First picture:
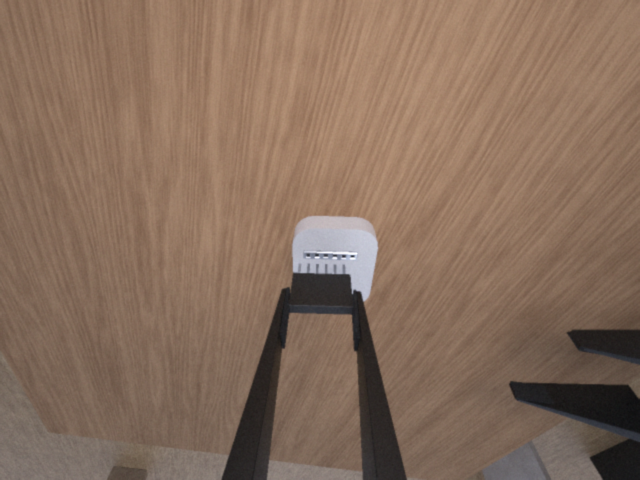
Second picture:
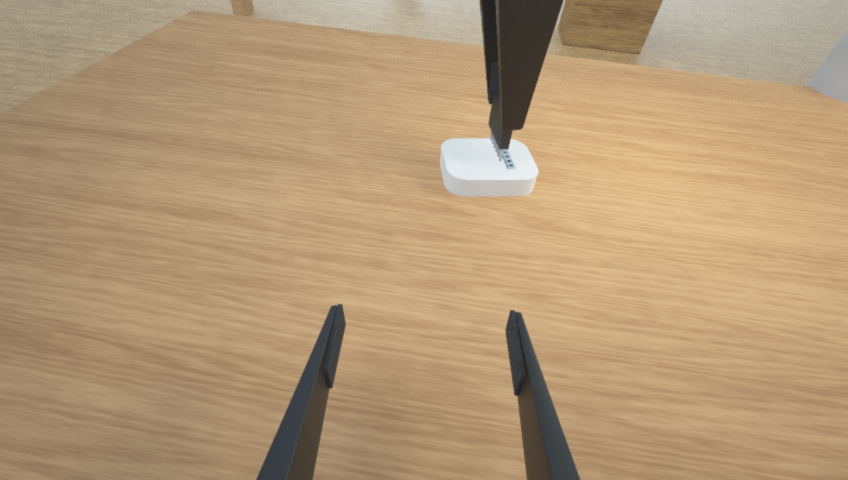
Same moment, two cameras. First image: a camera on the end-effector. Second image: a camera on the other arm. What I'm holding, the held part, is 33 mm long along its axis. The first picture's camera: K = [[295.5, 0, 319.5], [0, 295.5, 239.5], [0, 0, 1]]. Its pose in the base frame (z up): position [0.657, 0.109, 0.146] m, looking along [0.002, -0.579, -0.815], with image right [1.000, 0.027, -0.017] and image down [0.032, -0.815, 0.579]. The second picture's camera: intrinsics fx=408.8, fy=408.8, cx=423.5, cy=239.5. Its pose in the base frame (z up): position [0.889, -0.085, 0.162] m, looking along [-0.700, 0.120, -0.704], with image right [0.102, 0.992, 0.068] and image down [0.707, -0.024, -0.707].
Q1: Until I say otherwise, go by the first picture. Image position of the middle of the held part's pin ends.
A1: (321, 264)
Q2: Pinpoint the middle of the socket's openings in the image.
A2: (330, 256)
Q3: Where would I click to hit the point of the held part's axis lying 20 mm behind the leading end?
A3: (321, 290)
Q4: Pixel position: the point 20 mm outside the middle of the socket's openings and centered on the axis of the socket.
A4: (330, 280)
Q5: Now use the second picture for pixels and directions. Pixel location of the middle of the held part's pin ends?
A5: (495, 149)
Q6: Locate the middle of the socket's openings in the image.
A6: (506, 154)
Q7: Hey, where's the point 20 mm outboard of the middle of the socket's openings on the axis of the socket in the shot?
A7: (512, 126)
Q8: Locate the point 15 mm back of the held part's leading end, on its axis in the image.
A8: (499, 129)
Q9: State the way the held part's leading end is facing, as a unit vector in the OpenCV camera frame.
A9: [-0.04, 0.71, 0.70]
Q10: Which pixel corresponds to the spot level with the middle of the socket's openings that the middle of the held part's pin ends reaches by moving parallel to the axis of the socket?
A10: (495, 150)
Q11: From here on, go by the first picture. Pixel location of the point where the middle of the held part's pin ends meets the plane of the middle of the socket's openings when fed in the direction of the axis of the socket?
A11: (321, 264)
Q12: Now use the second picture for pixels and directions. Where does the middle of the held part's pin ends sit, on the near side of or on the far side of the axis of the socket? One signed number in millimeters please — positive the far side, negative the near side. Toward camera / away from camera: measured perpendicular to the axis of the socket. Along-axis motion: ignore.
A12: 2.1
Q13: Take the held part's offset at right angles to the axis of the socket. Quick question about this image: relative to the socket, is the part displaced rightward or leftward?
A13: It's displaced leftward.
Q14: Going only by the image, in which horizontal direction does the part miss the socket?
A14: Leftward
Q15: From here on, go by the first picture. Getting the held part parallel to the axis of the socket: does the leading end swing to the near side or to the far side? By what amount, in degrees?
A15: 1° to the far side
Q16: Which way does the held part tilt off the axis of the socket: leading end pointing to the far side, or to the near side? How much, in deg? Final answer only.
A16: 1° to the near side
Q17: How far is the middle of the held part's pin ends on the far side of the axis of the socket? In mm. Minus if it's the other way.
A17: 6.2
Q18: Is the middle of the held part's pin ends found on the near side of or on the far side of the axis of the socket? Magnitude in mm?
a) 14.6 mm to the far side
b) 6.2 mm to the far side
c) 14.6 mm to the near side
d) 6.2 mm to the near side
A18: b
